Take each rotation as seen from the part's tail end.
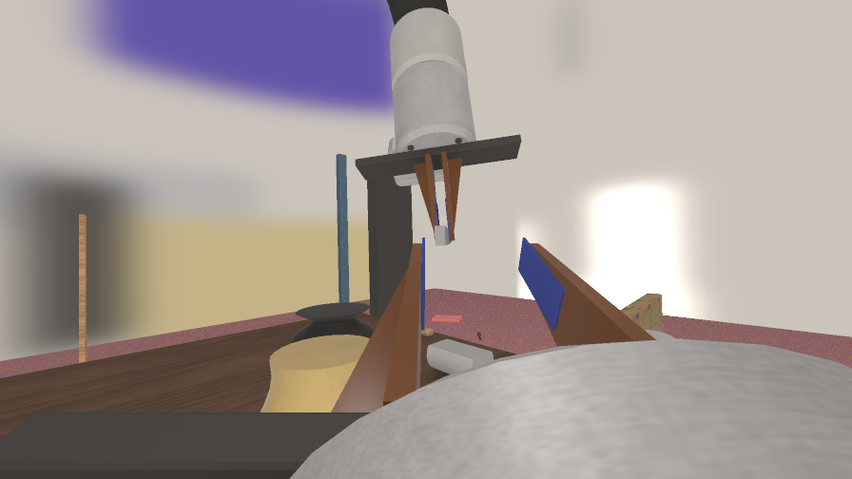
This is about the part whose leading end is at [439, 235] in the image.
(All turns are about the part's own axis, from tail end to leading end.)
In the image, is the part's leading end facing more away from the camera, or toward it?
Toward
